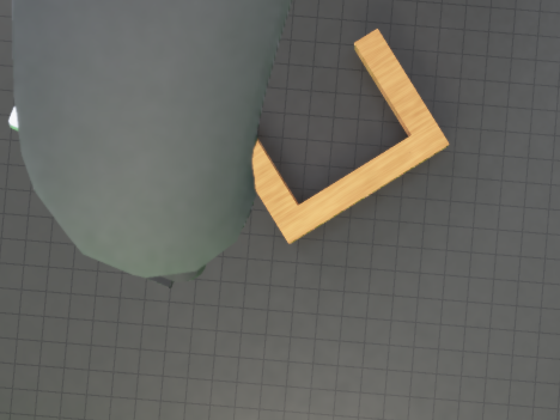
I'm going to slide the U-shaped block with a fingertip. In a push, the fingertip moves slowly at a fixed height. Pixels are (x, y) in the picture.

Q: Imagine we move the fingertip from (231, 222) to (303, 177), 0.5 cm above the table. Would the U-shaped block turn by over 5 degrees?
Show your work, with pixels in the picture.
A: In the picture, it goes mostly right.
The center of mass is at (343, 152).
The push's line passes through the center of mass.
Pushing right, through the center of mass, slides it with almost no turn.
Answer: No.
